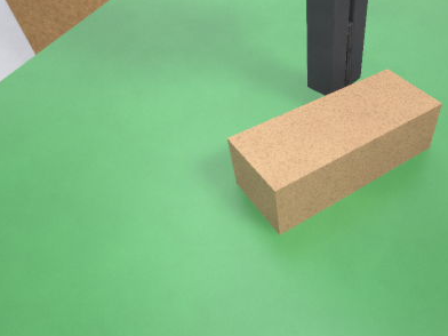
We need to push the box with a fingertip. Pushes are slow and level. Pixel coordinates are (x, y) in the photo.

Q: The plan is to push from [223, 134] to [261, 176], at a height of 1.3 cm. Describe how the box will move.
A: It slides, and turns counterclockwise by about 20° (seen from above).
